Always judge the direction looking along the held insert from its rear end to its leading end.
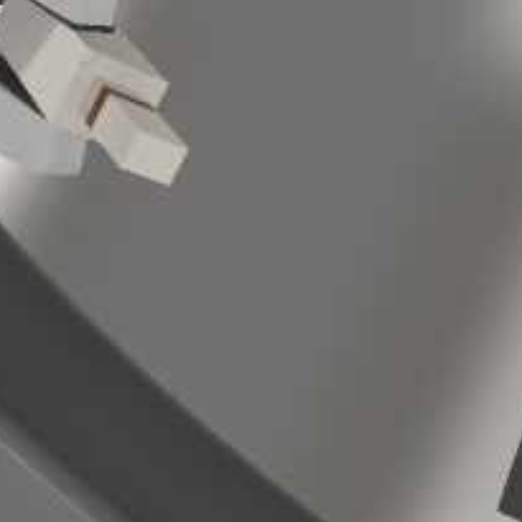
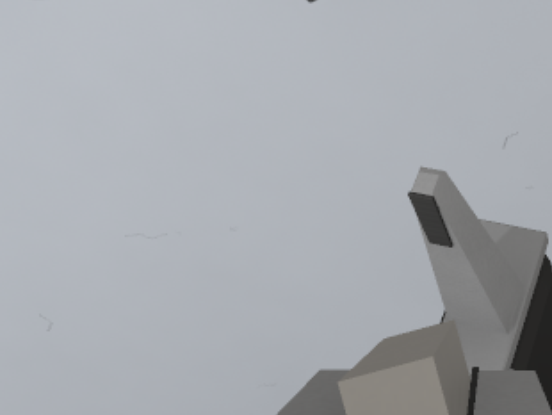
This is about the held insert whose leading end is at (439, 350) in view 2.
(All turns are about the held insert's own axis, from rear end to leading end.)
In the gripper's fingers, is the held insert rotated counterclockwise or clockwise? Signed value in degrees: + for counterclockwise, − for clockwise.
15

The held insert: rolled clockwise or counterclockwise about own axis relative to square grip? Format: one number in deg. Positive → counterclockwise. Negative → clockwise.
15
